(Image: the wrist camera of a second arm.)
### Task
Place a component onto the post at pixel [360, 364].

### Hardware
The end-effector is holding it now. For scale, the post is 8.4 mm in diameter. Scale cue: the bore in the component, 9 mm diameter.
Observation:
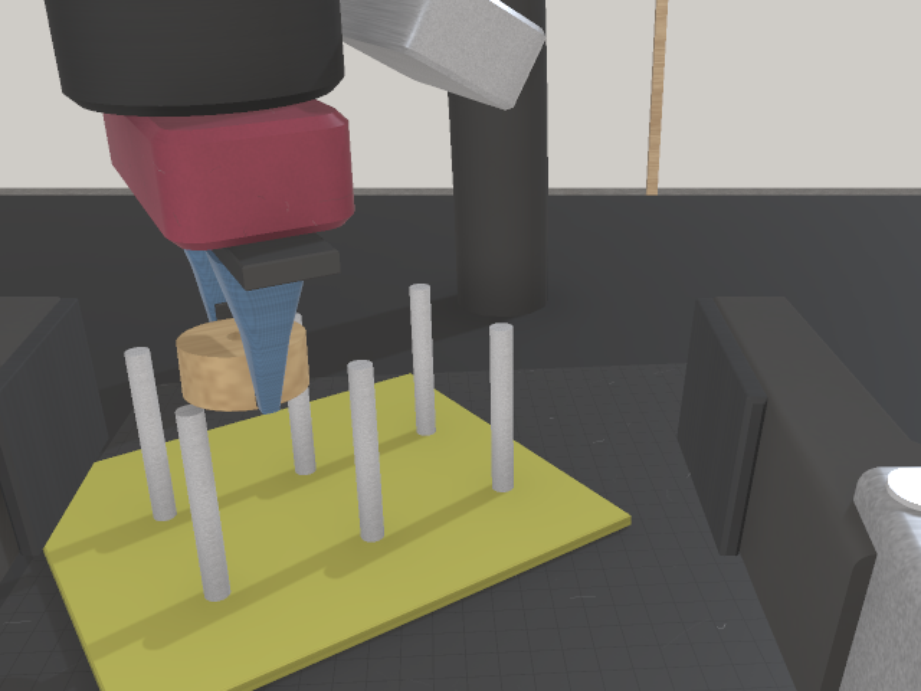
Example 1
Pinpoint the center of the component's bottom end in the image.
(246, 387)
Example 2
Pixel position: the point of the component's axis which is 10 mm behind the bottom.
(243, 356)
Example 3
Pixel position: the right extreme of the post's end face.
(372, 363)
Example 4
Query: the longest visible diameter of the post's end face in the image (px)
26
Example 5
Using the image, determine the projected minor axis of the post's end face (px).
10
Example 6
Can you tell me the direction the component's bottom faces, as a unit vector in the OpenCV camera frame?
[0.02, 0.94, 0.33]
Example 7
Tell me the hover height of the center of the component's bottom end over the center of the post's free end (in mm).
3
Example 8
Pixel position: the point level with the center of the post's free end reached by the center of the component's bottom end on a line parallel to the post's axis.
(247, 395)
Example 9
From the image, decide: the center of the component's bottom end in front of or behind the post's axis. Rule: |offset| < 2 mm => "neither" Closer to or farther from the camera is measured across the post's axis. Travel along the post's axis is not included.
In front
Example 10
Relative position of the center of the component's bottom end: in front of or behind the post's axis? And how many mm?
15 mm in front
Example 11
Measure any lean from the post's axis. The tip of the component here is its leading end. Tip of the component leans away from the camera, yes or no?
No
